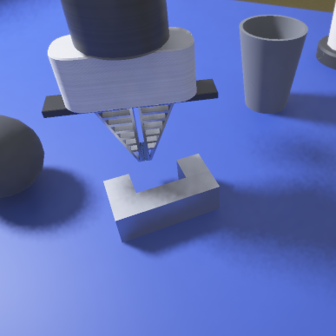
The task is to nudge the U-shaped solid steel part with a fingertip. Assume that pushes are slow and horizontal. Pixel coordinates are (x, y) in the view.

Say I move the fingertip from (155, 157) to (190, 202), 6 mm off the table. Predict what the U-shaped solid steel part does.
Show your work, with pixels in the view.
In the view, it goes mostly down.
The center of mass is at (164, 198). Projected to the push's height, it's at (165, 203).
The push's line passes right of the center of mass.
Pushing down, right of the center of mass, turns it clockwise.
Answer: It slides, and turns clockwise by about 40° (seen from above).
